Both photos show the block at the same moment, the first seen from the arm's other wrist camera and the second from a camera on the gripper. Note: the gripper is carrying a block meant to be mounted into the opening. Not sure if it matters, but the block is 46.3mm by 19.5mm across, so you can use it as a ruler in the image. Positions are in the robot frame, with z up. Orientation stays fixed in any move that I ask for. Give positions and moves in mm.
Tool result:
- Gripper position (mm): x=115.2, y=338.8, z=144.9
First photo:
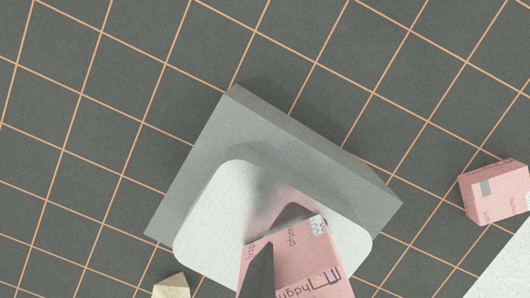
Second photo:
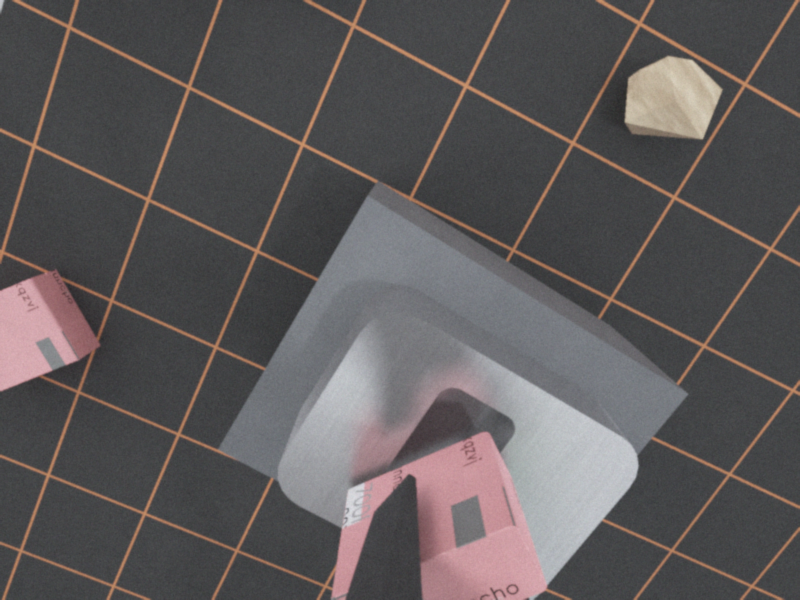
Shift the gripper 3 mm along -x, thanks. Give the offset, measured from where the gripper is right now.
x=-3.0, y=0.0, z=0.0
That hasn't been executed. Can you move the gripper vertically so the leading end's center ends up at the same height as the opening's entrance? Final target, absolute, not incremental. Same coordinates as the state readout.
x=115.2, y=338.8, z=142.3
